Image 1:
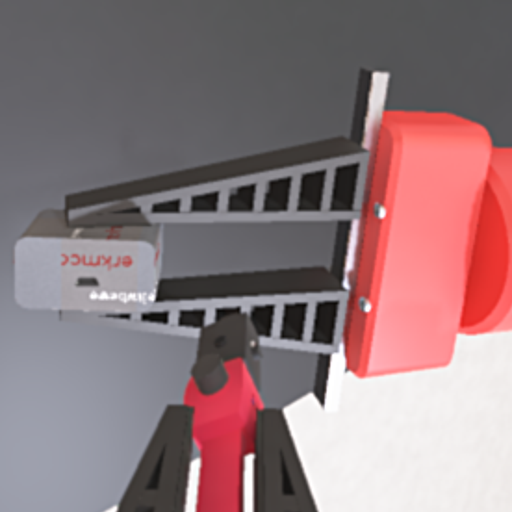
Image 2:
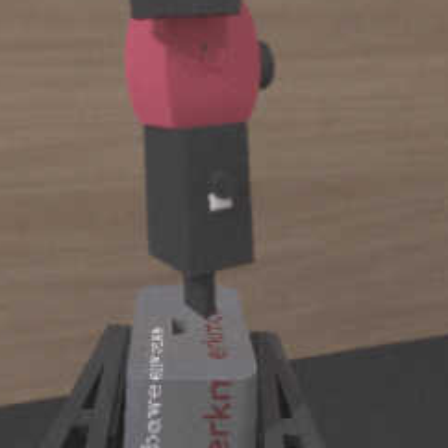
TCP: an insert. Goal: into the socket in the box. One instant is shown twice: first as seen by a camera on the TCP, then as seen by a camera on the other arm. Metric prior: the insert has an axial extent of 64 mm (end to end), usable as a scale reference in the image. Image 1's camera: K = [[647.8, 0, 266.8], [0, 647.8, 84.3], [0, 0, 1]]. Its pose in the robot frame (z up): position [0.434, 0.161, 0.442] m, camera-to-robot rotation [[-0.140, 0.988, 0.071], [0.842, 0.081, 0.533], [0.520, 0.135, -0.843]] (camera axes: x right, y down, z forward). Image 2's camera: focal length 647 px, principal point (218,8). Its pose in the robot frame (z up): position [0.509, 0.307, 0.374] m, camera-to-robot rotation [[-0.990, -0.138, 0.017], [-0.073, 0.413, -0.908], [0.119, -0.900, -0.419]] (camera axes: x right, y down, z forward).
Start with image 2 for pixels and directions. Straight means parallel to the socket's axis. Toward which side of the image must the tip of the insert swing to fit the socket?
Left

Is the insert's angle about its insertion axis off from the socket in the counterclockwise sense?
Yes.

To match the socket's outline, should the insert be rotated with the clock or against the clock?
with

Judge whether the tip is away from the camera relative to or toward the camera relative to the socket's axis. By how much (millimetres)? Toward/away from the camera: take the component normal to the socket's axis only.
Toward, 40.9 mm

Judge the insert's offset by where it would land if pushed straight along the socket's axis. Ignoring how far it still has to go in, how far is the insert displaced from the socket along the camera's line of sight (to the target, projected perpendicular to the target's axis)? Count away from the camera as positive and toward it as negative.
-40.9 mm

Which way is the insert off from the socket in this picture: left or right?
right

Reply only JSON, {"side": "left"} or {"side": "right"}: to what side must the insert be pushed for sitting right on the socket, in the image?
{"side": "left"}

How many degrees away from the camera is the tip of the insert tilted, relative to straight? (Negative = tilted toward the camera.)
-2°

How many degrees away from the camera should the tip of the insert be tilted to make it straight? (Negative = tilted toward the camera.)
2°
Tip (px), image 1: (231,318)
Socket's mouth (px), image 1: (87,282)
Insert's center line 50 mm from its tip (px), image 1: (221,482)
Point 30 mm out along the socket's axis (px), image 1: (60,342)
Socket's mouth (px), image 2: (179,326)
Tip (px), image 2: (201,310)
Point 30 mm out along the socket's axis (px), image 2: (185,167)
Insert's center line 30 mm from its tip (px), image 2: (191,77)
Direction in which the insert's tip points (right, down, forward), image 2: [0.05, 1.00, -0.08]
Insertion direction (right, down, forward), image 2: [-0.04, 1.00, -0.05]
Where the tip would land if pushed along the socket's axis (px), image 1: (231,281)

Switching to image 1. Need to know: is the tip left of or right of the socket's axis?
Right

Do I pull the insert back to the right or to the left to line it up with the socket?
left
